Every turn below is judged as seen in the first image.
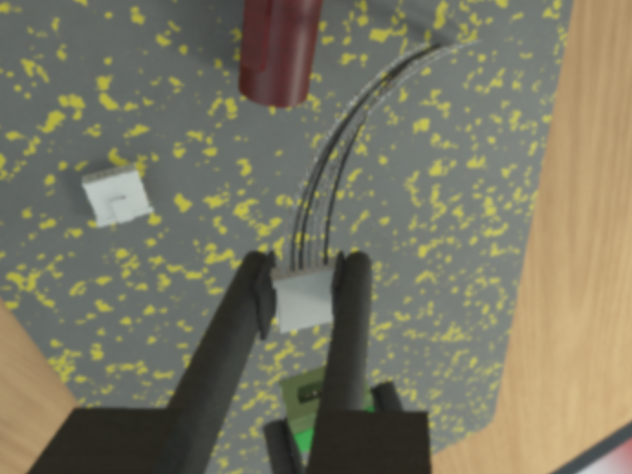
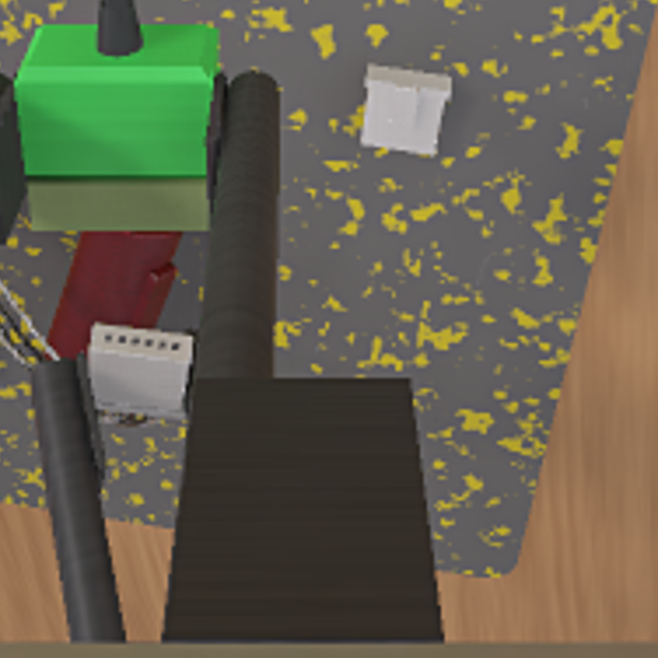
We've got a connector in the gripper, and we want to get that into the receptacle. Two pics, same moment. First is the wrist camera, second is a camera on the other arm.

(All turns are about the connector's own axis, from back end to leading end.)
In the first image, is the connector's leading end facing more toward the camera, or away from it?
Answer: Away

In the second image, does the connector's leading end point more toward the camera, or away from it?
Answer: Toward

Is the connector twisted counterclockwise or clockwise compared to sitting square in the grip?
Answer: Counterclockwise
